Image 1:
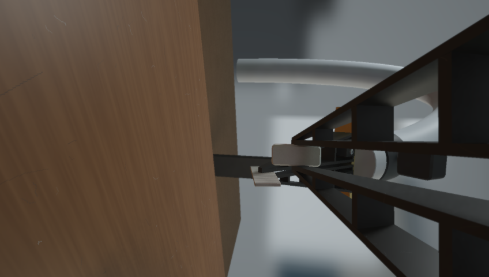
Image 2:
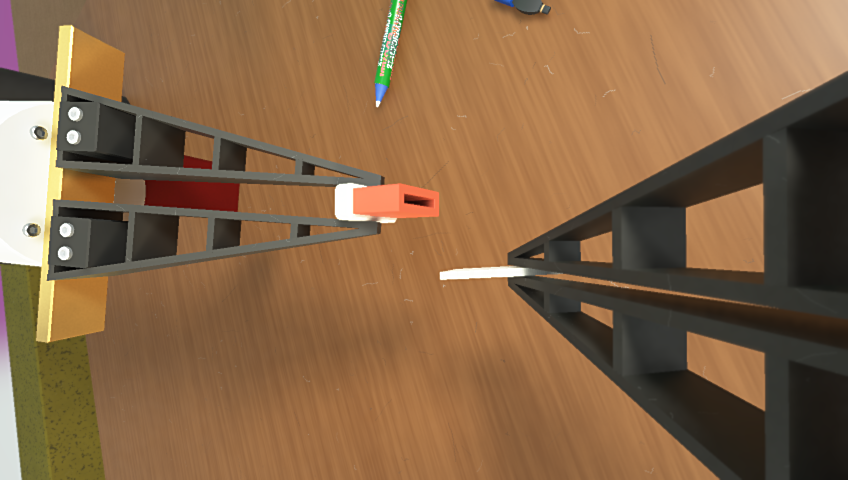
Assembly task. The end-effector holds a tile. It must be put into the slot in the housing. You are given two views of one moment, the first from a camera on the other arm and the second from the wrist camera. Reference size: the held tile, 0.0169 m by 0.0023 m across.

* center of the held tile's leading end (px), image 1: (267, 185)
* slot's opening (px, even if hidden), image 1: (292, 150)
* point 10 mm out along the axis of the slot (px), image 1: (291, 148)
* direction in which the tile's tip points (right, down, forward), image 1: [0.04, 0.15, -0.99]
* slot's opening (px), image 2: (420, 201)
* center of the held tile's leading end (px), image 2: (448, 274)
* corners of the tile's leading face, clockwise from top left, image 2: (439, 272), (455, 269), (456, 275), (440, 279)
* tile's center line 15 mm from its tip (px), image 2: (492, 271)
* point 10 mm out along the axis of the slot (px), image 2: (448, 199)
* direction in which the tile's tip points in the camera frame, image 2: [-0.92, 0.08, 0.38]
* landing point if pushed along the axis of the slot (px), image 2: (444, 273)
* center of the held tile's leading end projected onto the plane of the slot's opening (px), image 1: (267, 185)
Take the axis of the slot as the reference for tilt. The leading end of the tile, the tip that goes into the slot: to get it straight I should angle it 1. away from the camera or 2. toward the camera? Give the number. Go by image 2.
1
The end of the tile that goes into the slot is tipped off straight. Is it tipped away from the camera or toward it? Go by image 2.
toward
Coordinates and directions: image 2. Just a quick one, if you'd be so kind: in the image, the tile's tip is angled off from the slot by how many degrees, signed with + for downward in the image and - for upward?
+4°
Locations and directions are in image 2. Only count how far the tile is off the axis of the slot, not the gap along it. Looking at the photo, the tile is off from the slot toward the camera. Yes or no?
No
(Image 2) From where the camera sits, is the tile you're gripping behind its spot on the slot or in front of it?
Behind
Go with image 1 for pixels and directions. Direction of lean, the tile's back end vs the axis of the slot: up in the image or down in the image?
up
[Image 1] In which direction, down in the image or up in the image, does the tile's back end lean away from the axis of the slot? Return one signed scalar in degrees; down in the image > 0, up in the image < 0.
-4
